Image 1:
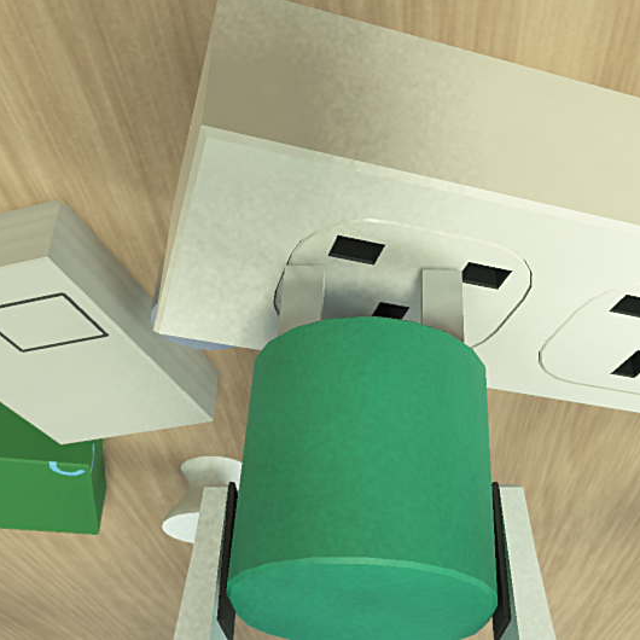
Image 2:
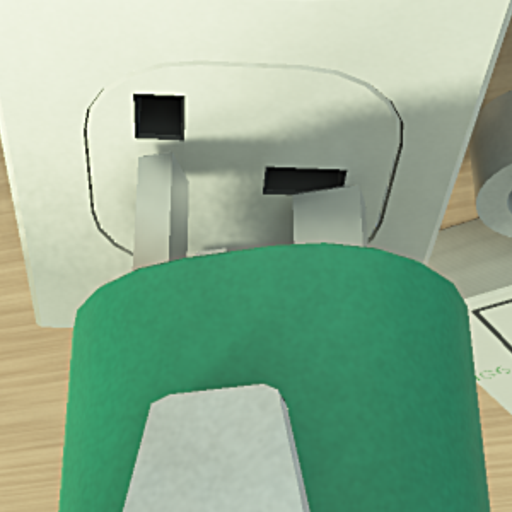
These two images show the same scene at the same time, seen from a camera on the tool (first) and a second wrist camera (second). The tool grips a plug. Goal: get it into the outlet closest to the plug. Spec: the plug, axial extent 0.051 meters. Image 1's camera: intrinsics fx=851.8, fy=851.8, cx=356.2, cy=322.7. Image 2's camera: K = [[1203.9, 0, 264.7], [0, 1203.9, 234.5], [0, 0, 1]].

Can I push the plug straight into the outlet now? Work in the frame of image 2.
No. Swing the plug's tail end 2 degrees toward the camera, pivoting on its tip. Turn it 18 degrees clockwise, as seen from its tail end. Shift the plug 3.2 mm left and 4.1 mm toward the camera. Then guide it straight in.
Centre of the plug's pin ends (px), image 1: (372, 306)
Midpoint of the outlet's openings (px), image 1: (400, 295)
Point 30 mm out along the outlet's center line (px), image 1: (406, 458)
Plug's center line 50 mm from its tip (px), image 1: (361, 601)
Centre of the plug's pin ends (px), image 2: (268, 204)
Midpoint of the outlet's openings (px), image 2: (241, 179)
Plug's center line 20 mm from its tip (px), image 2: (270, 354)
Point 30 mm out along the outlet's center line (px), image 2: (237, 412)
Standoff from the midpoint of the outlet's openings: 0.7 mm
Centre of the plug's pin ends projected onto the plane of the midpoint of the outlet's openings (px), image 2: (268, 199)
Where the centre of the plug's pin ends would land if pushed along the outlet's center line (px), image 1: (372, 302)
